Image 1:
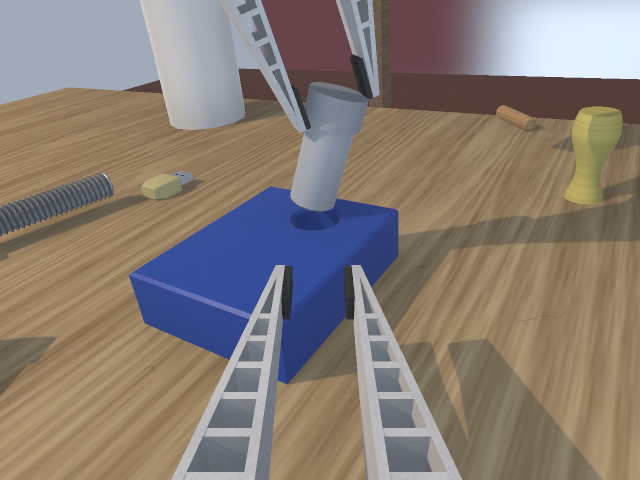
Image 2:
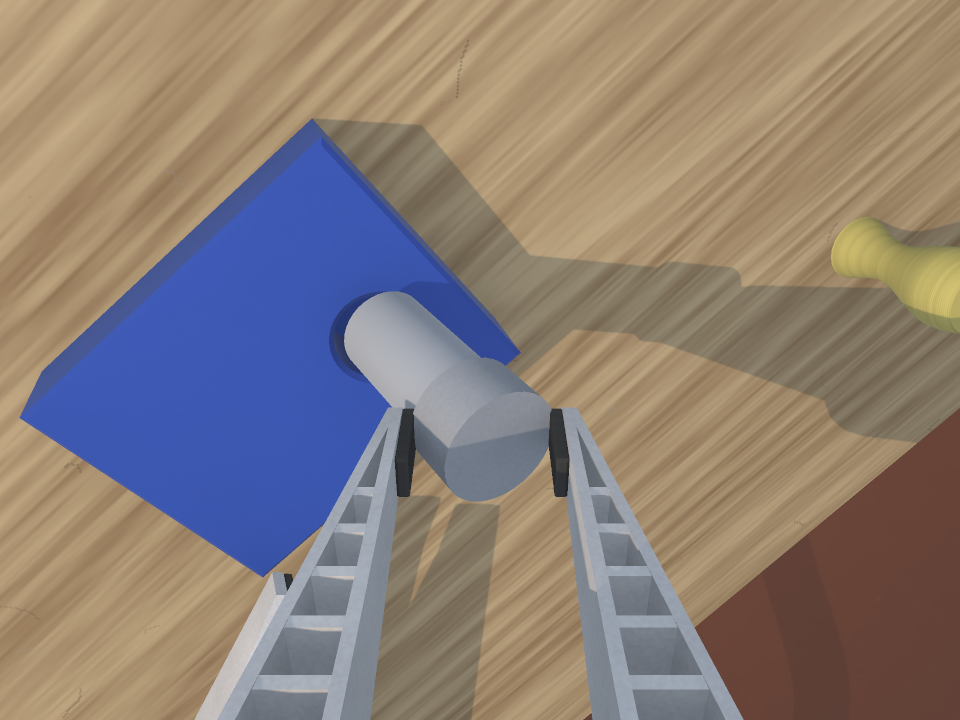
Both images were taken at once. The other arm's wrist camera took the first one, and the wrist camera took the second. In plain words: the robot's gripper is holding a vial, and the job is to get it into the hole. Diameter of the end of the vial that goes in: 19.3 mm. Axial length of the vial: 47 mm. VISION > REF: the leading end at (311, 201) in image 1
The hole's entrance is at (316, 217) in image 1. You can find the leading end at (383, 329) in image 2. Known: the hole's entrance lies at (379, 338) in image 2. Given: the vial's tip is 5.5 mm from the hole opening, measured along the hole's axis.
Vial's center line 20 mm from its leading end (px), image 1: (322, 158)
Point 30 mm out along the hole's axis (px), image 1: (309, 149)
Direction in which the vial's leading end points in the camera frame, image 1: [-0.23, 0.84, 0.49]
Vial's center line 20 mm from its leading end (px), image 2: (427, 373)
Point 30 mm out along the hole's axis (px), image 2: (404, 400)
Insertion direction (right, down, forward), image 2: [-0.27, -0.43, 0.86]
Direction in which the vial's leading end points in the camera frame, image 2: [-0.53, -0.48, 0.70]
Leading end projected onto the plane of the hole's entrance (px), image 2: (379, 320)
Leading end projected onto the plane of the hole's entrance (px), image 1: (313, 213)
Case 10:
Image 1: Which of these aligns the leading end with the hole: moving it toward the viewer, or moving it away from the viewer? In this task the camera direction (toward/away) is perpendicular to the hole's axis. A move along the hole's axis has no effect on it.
Toward
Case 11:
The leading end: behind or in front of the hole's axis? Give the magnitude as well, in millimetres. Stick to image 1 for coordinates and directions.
4.4 mm behind
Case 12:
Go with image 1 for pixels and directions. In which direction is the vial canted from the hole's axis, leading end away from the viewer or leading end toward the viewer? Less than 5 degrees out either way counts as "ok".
ok
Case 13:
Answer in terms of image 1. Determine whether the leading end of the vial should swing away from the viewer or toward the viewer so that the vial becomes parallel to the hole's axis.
Toward
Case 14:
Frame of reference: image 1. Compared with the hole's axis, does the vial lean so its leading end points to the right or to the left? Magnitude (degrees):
18 degrees left
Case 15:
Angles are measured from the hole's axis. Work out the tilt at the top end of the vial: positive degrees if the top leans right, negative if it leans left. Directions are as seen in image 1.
+18°
